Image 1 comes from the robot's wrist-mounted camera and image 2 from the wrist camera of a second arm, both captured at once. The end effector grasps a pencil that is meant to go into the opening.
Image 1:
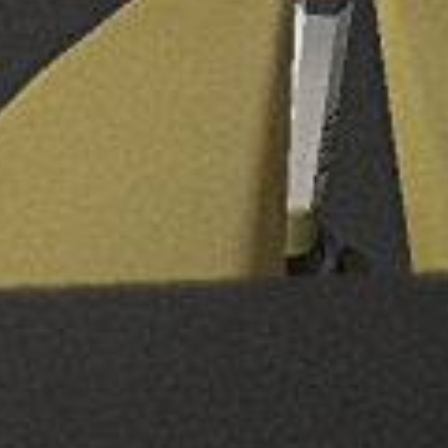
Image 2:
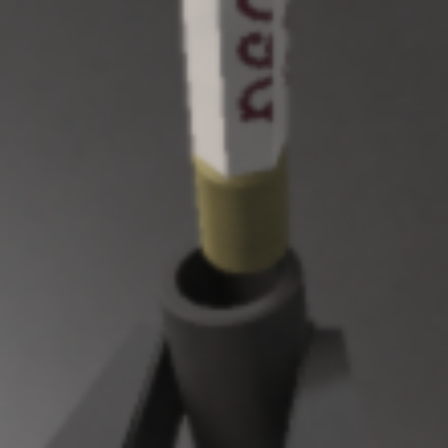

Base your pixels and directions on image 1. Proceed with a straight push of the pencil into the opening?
Not yet. Tilt the pencil's rear end 10° left and 6° away from the camera, pivoting on its leading end. Shift the pencil 2.8 mm towards the camera. Then slide it straight in.
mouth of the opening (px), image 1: [292, 254]
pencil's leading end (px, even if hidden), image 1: [290, 233]
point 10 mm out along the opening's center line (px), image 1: [285, 215]
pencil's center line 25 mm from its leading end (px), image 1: [302, 141]
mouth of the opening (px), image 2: [228, 272]
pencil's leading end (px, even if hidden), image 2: [245, 246]
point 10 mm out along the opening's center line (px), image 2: [215, 188]
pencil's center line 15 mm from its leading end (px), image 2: [240, 133]
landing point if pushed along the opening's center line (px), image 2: [247, 257]
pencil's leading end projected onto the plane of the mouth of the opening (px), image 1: [291, 239]
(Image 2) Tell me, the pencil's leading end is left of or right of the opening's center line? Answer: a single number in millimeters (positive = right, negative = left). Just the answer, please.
2.1
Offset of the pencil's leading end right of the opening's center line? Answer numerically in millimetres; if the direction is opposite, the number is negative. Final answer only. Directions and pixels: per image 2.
2.1
